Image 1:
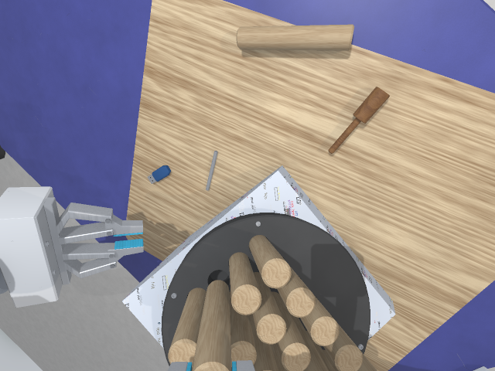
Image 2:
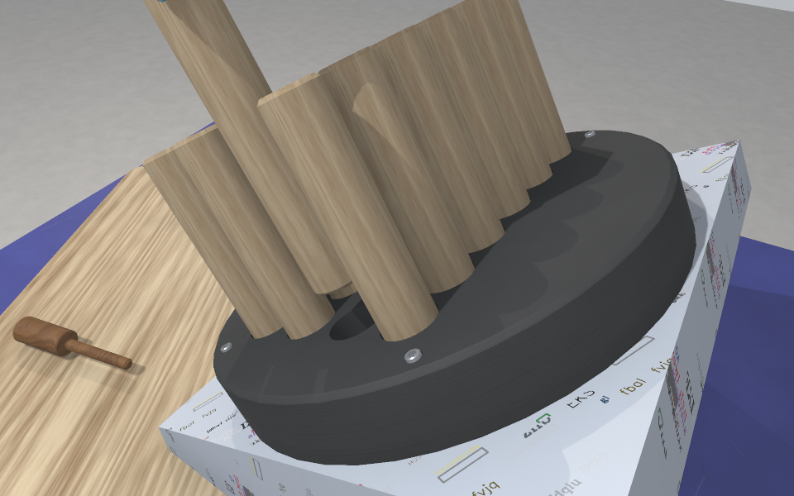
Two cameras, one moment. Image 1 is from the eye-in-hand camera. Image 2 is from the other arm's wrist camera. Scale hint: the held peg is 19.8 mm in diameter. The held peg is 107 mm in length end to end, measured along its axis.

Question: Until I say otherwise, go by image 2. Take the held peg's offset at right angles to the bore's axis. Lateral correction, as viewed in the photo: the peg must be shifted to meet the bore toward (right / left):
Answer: Left
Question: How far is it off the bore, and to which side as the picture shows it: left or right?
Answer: 2.6 mm to the right
